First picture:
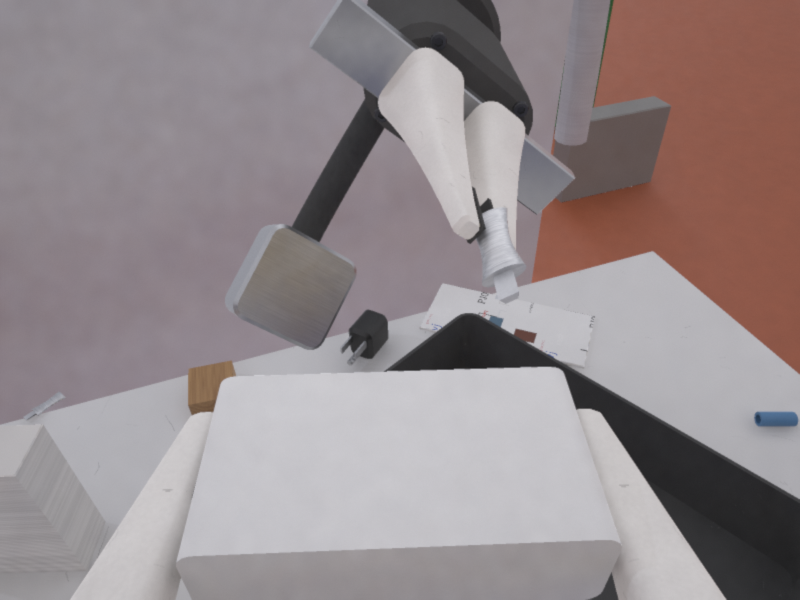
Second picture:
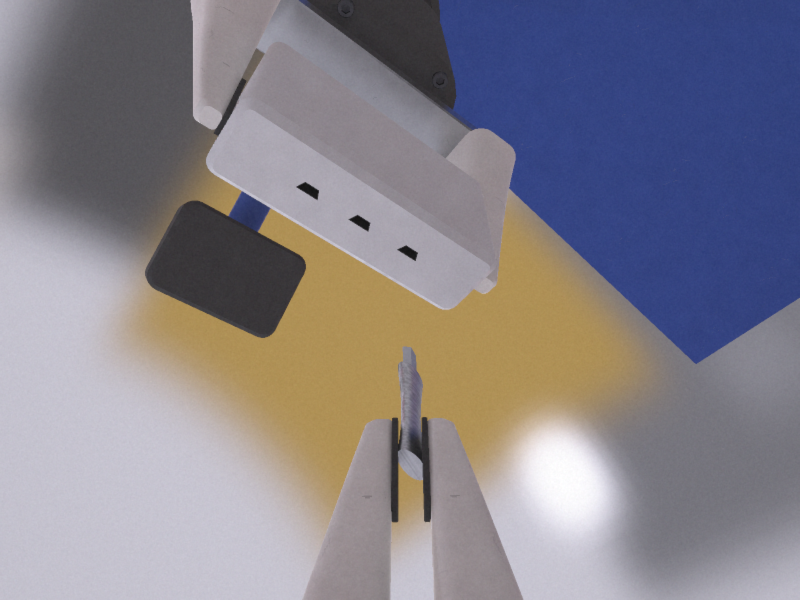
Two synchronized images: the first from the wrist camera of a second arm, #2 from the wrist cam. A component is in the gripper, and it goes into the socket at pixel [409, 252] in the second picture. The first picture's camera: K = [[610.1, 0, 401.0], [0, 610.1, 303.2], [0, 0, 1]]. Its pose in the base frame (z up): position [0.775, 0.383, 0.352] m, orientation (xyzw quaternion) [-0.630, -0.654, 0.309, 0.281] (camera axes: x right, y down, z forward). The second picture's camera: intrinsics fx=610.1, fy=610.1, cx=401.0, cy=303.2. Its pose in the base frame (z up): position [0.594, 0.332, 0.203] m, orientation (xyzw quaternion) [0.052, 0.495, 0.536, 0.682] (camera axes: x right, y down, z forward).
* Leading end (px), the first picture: (510,298)
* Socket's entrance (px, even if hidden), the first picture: (460,397)
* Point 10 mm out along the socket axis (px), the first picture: (454,359)
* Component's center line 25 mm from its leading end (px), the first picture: (490,228)
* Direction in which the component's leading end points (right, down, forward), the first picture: [0.04, 0.64, -0.76]
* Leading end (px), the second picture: (410,352)
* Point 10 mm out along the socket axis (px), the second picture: (409,280)
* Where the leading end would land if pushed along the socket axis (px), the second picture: (409,313)
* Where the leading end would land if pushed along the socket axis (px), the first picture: (523,344)
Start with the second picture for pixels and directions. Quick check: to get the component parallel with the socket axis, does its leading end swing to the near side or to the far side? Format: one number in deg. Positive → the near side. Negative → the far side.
0
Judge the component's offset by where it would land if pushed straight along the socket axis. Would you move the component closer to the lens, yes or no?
Yes
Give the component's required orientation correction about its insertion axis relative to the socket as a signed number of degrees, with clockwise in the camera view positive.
-30°
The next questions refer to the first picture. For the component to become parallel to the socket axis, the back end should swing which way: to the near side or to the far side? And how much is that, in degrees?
0 degrees
